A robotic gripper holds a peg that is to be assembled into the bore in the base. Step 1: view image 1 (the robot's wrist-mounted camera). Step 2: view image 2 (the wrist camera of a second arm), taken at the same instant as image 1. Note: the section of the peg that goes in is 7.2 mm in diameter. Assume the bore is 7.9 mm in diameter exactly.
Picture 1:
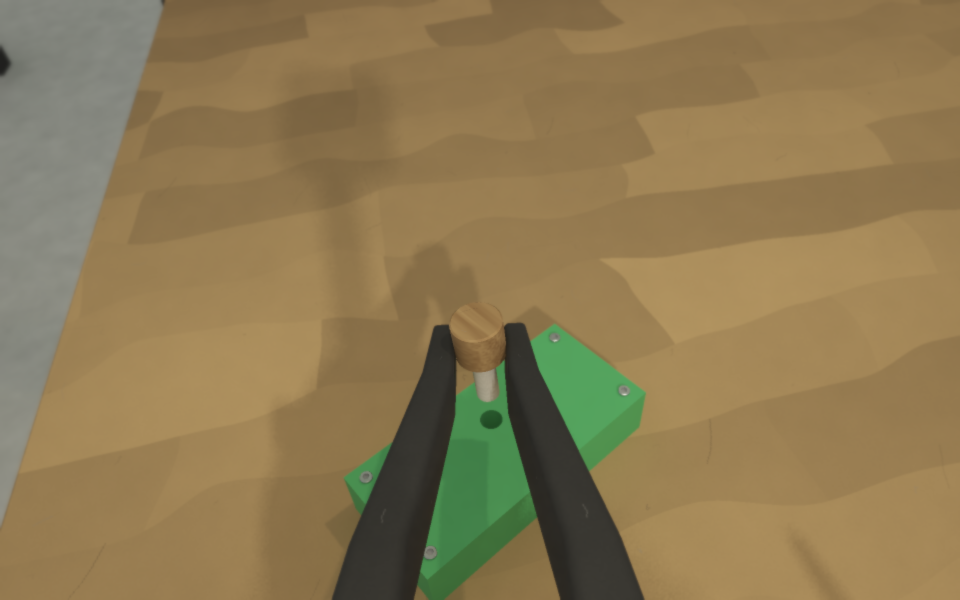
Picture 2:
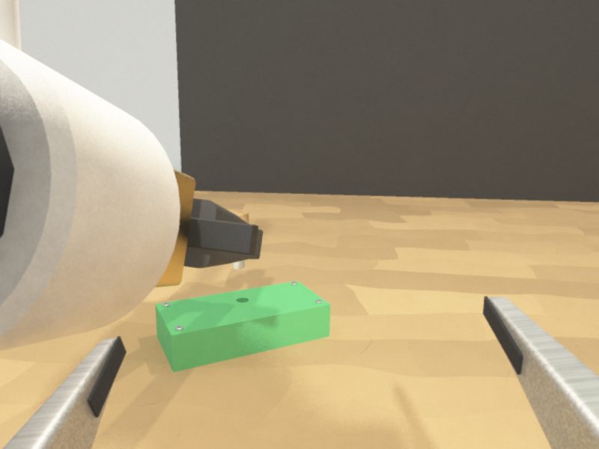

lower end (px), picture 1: [488, 392]
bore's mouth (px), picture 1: [491, 419]
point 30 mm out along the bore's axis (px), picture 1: [486, 365]
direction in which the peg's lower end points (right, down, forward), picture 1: [0.11, 0.69, 0.71]
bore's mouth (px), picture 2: [242, 300]
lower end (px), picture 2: [238, 267]
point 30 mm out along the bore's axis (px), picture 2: [242, 254]
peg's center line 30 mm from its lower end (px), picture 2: [235, 218]
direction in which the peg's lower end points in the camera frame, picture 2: [0.03, 0.97, 0.23]
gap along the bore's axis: 24 mm
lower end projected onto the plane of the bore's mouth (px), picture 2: [239, 303]
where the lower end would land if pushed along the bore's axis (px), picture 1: [491, 434]

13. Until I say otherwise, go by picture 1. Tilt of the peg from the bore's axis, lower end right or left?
right

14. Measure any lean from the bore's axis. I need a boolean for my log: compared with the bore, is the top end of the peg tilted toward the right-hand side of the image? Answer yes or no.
no

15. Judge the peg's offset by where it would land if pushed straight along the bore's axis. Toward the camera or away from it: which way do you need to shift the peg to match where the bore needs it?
Away

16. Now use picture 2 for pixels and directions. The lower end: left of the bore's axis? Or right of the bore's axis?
left

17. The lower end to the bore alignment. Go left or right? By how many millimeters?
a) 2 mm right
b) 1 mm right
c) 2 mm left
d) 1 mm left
a

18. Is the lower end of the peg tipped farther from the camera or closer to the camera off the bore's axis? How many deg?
closer, 1.0°
